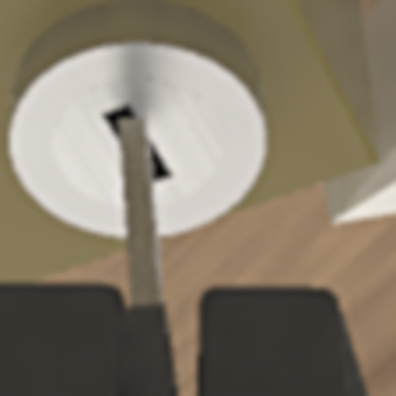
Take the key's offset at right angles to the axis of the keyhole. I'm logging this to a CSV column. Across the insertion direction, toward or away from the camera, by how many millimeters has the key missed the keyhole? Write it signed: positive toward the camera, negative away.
2.6
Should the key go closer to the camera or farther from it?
Farther
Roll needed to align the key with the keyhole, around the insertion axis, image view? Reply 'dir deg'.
ccw 19
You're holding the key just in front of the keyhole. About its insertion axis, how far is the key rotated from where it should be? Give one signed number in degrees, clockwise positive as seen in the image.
+19°
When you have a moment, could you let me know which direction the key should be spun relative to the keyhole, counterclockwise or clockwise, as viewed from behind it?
Counterclockwise
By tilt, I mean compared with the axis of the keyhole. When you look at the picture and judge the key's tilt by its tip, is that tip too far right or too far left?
The tip is too far left.
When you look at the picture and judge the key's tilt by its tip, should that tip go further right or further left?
The tip should go further right.
